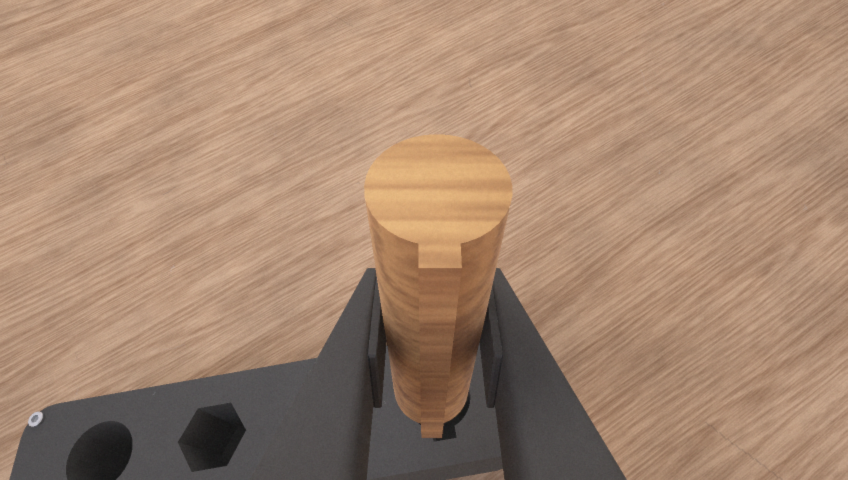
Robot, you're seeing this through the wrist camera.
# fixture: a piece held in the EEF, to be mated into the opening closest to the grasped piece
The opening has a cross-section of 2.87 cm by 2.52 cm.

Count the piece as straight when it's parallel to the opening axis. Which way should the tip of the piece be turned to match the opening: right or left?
Right

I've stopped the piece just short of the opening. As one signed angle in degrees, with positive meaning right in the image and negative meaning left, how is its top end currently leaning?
6°

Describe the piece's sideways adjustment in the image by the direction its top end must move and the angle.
Left, 6°

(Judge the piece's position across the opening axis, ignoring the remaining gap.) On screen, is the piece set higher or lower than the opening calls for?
lower

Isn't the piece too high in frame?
No

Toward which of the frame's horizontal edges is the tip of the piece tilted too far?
Toward the bottom edge

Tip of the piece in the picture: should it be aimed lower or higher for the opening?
higher

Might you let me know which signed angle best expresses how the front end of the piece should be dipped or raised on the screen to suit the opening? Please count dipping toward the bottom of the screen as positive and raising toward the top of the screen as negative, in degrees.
-4°

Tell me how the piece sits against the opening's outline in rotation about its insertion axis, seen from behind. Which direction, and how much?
Clockwise, 8 degrees

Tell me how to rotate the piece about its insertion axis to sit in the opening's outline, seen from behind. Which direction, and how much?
Counterclockwise, 8 degrees

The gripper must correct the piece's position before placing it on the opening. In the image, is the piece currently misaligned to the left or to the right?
To the right

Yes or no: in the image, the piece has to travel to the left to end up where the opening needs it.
Yes

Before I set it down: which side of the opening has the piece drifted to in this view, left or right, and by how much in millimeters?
Right, 1.3 millimeters
